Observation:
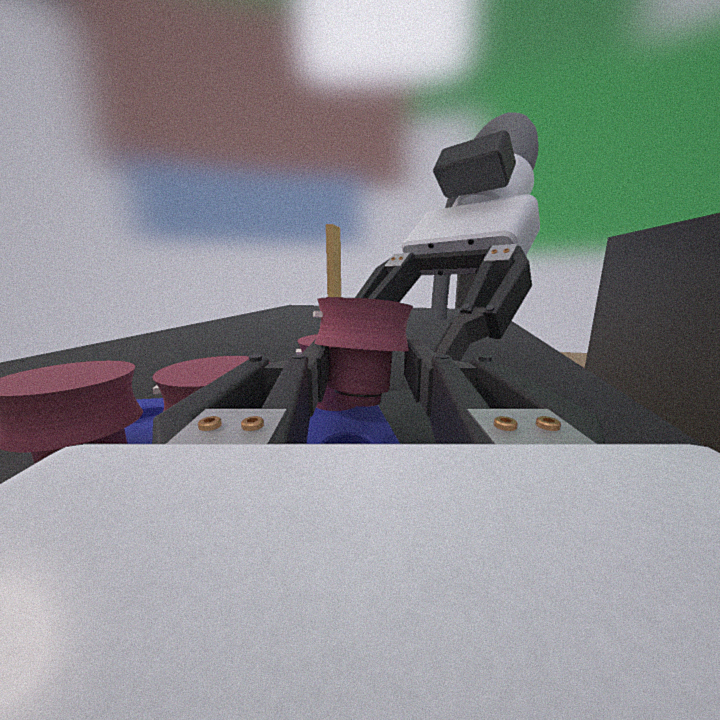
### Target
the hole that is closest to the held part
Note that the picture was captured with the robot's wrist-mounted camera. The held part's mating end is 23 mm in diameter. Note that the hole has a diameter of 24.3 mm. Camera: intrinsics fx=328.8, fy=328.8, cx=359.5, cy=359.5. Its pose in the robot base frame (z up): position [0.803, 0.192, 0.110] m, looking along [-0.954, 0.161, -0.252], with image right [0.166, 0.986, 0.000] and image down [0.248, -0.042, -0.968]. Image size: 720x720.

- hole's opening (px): (347, 444)
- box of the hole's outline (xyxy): [322, 432, 373, 458]
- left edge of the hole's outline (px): (322, 444)
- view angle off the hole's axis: 61°
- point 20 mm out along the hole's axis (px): (347, 405)
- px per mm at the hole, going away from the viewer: 1.0
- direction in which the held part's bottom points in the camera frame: [-0.08, 0.99, 0.08]
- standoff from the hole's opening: 19.2 mm
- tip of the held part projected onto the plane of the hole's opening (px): (357, 437)

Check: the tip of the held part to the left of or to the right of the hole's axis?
right

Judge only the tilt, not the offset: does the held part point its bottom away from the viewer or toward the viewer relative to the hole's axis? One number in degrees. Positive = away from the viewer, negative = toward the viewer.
-10

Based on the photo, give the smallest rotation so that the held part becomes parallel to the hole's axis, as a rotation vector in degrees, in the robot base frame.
[6, 9, 0]

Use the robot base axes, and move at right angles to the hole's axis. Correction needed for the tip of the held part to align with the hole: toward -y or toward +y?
-y

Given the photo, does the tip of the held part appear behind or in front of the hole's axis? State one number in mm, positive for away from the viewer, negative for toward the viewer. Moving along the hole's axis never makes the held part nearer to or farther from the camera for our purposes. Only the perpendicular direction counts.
7.4

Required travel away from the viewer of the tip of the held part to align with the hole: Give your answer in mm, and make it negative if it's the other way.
-7.4

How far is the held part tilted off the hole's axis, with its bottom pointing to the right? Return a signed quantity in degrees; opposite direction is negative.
-5

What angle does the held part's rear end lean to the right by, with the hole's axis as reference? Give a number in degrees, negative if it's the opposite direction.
5

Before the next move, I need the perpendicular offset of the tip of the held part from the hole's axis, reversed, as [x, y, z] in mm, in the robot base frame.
[6.6, -5.8, 0.0]

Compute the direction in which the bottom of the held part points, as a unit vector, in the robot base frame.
[0.15, -0.10, -0.98]
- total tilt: 11°
